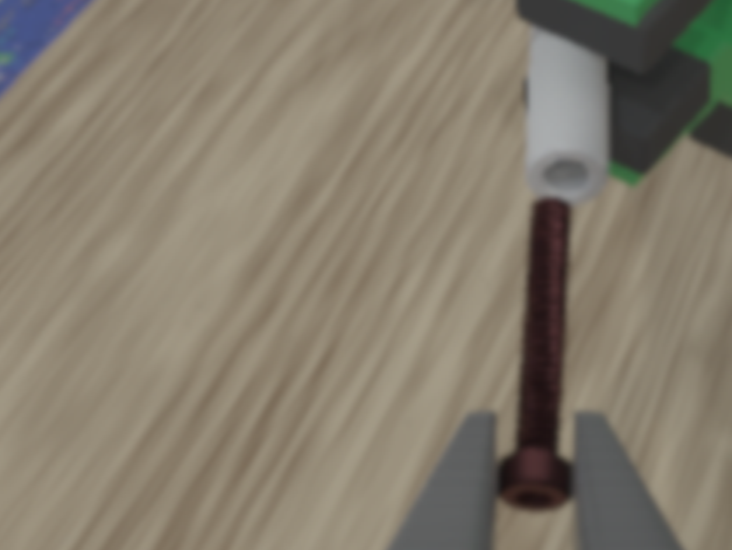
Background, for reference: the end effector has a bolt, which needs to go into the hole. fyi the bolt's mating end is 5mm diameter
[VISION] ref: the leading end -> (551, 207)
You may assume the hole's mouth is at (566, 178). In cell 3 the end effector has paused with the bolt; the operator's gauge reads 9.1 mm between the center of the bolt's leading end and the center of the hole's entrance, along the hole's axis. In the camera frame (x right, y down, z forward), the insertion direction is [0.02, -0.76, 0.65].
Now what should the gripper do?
Tilt the bolt's rear end 10° nearer to the camera, pivoting on its leading end. Shift the bolt 2 mm to the right and 4 mm further from the camera. Then slide it straight in.
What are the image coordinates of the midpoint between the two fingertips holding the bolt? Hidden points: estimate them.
(535, 441)
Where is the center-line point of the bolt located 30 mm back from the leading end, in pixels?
(537, 443)
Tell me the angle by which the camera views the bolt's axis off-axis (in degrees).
54°
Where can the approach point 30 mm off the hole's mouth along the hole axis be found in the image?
(564, 371)
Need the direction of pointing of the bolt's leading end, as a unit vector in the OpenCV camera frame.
[0.06, -0.86, 0.51]
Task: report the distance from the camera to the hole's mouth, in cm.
17.1 cm
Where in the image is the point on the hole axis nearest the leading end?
(566, 232)
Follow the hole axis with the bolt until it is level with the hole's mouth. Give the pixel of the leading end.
(552, 153)
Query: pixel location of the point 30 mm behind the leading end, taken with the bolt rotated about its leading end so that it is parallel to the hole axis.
(547, 415)
